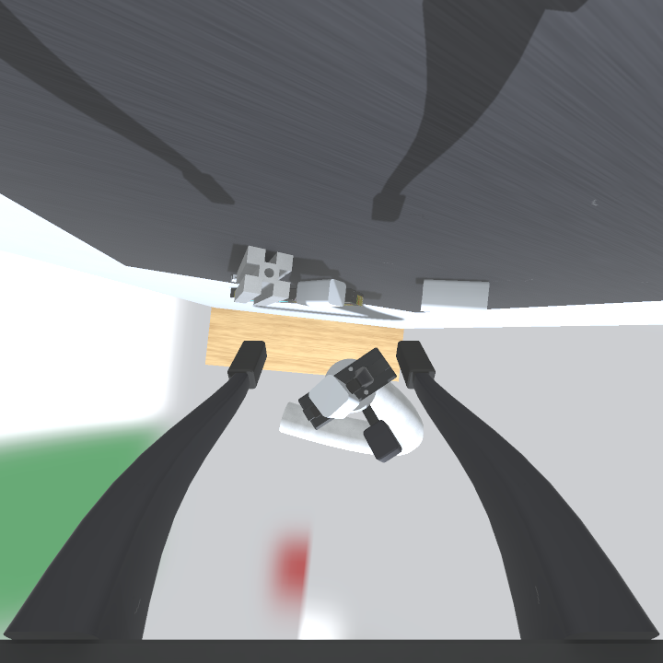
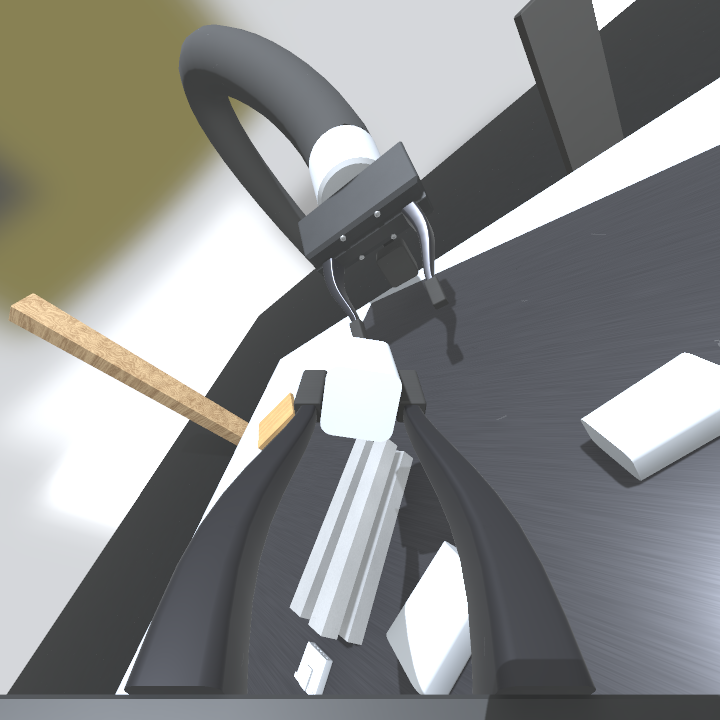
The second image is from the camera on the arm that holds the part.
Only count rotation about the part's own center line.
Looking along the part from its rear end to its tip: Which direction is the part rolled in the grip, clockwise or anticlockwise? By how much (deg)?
8.6 deg clockwise
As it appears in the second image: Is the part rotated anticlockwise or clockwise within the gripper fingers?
Clockwise
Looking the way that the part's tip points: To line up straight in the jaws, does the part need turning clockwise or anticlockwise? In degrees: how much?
8.6 deg anticlockwise
